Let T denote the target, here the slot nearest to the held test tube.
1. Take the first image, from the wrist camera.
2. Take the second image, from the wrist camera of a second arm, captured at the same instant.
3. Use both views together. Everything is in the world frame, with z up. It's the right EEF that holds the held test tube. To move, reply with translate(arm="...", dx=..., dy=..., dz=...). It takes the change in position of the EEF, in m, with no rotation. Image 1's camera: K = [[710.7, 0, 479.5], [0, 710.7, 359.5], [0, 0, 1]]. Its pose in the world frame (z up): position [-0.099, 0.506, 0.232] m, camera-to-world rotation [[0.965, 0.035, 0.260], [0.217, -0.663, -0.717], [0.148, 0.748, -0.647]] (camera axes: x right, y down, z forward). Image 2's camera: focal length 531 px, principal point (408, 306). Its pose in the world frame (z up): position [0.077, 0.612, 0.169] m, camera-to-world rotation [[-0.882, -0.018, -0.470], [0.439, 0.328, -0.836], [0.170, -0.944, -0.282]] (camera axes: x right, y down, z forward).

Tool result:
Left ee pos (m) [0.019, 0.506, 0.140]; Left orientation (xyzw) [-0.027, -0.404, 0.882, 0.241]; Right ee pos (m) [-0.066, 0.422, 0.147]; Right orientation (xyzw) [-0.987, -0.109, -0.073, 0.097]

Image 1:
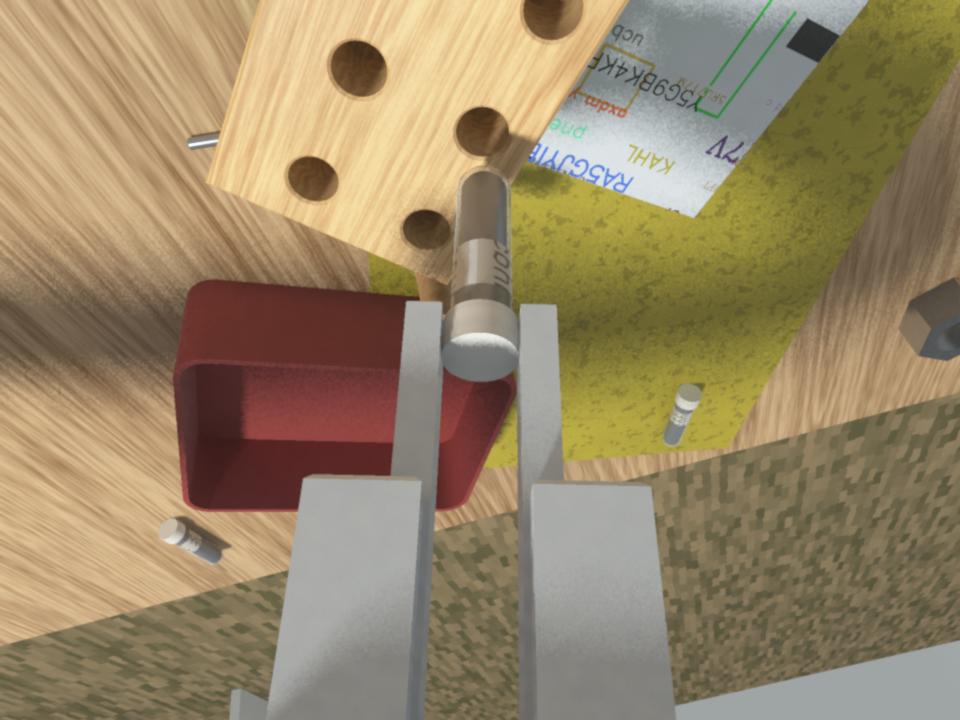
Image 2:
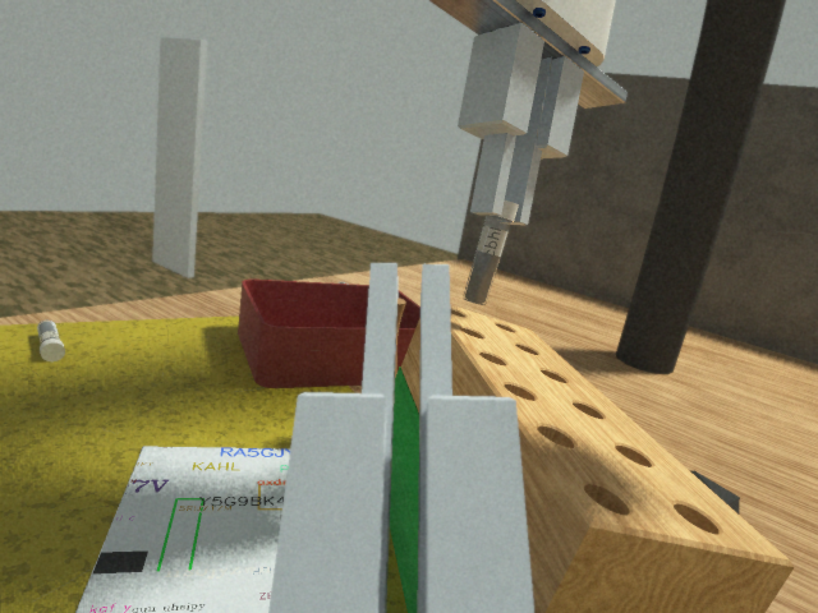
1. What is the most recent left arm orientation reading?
[-0.027, -0.404, 0.882, 0.241]

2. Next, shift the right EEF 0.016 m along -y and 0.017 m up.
translate(arm="right", dx=0.000, dy=-0.016, dz=0.017)
